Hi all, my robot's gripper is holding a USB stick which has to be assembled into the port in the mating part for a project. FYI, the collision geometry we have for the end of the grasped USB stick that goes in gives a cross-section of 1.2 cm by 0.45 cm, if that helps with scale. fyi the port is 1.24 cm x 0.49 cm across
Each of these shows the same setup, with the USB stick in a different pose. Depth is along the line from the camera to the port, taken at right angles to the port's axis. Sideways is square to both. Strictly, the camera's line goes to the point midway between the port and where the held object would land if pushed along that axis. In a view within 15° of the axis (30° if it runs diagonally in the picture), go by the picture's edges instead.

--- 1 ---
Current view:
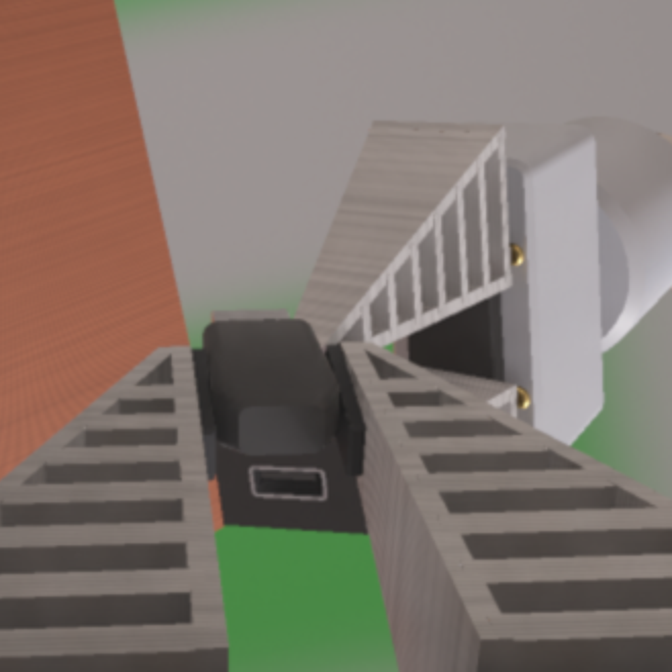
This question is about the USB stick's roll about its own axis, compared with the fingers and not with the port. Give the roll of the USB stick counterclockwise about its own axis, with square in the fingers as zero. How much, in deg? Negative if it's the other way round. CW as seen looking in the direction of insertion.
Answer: 0
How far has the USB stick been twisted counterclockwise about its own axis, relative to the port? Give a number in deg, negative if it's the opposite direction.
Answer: -7
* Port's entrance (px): [287, 482]

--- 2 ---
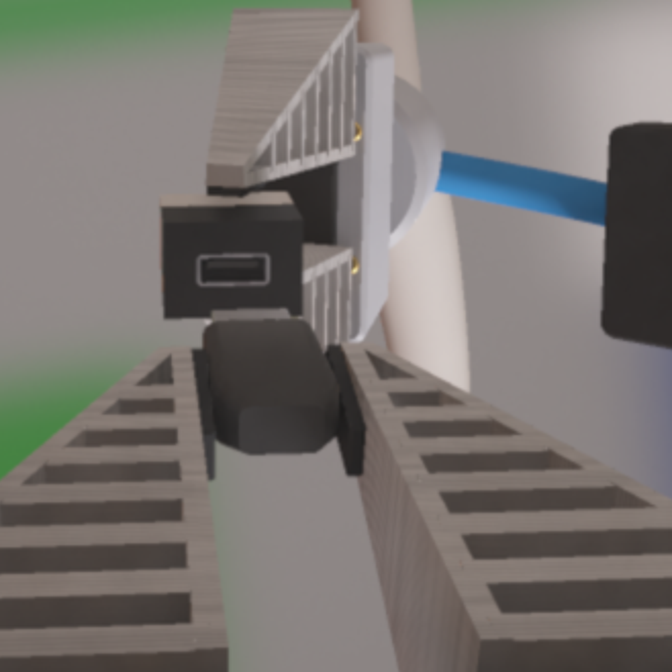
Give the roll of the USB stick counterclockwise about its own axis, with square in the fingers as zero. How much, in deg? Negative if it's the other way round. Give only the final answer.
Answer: 0
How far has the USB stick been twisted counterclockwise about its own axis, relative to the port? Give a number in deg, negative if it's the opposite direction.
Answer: 0
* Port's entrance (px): [233, 269]

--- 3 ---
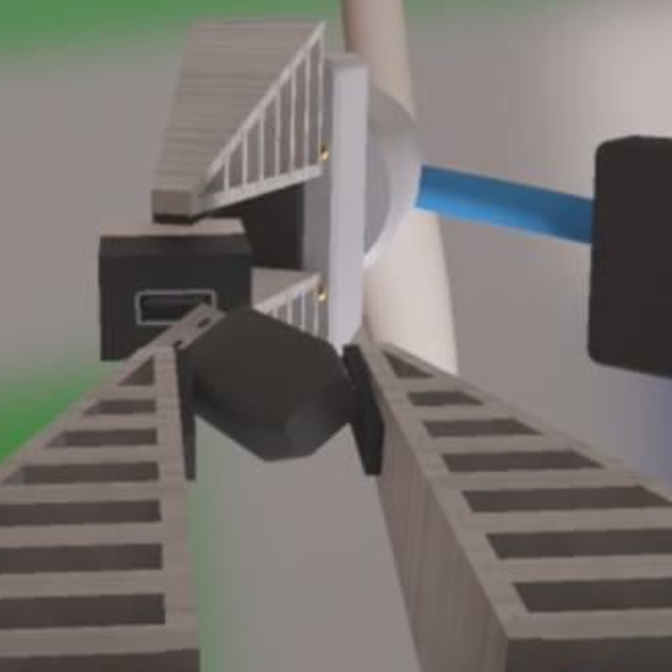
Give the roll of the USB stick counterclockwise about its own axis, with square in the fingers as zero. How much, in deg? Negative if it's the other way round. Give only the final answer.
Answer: 29
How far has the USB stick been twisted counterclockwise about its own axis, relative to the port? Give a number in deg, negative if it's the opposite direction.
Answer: 28
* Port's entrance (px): [175, 307]

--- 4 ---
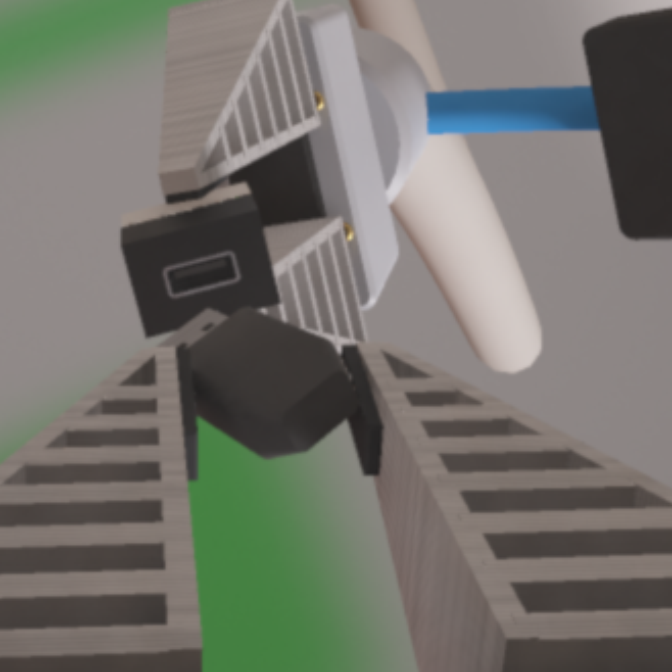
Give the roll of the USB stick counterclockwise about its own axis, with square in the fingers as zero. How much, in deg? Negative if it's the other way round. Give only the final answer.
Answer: 28
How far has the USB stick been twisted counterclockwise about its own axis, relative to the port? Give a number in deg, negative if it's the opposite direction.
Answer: 14
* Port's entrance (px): [201, 274]
